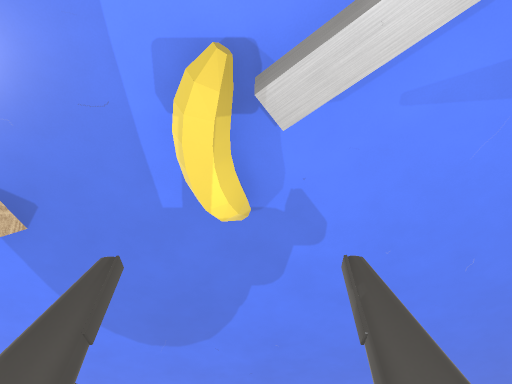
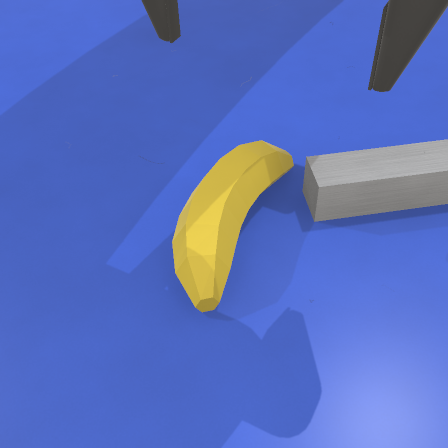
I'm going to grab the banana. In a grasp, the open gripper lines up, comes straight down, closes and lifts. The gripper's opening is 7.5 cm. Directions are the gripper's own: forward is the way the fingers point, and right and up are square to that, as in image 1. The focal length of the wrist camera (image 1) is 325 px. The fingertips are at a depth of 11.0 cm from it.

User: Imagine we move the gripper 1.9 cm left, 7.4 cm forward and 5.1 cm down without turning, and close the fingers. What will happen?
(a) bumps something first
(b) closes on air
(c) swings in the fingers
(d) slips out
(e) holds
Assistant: d

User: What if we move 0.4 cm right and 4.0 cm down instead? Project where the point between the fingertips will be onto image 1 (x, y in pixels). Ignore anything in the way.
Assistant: [247, 323]

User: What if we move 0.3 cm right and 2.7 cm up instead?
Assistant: [235, 200]

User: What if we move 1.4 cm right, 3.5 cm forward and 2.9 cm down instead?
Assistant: [269, 243]

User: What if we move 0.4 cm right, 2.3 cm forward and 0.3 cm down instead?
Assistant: [246, 221]
